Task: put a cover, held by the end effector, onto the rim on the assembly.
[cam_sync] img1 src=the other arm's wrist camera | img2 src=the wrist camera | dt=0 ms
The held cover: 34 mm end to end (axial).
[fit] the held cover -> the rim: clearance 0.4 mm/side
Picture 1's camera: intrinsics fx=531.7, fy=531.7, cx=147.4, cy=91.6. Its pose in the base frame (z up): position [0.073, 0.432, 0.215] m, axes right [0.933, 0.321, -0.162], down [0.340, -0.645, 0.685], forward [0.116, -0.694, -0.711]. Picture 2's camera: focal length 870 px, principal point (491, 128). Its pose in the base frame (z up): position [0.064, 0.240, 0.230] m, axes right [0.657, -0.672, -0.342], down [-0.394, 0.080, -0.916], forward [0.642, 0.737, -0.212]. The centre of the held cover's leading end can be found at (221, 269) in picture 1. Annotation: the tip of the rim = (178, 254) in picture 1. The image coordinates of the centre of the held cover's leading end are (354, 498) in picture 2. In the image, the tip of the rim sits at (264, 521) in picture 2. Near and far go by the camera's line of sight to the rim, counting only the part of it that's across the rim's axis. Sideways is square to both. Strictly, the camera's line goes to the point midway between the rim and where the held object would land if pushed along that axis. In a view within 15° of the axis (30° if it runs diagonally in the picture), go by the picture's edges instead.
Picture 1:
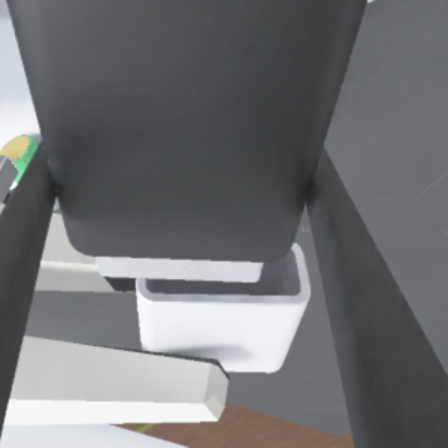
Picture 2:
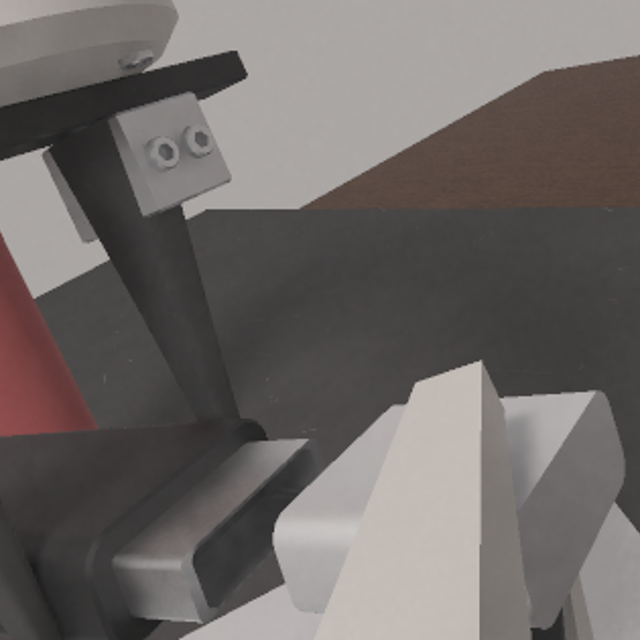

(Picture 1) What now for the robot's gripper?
Move the cover 8.0 mm left and 2.9 mm towards the camera. Then slide it straight on.

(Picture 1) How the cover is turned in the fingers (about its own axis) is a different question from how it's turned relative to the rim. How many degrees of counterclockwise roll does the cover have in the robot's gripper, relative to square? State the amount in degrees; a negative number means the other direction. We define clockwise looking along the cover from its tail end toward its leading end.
-13

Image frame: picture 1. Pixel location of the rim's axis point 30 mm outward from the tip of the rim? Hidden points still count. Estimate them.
(177, 325)

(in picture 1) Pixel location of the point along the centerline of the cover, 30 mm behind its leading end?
(212, 333)

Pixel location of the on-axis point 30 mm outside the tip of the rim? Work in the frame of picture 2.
(451, 522)

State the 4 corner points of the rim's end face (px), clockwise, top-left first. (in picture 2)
(177, 561), (313, 434), (333, 489), (203, 628)

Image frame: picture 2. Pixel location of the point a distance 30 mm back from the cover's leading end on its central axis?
(547, 496)

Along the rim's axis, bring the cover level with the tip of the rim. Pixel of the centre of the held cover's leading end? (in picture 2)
(305, 499)

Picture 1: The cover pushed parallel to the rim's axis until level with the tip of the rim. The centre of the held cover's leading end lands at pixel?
(224, 244)
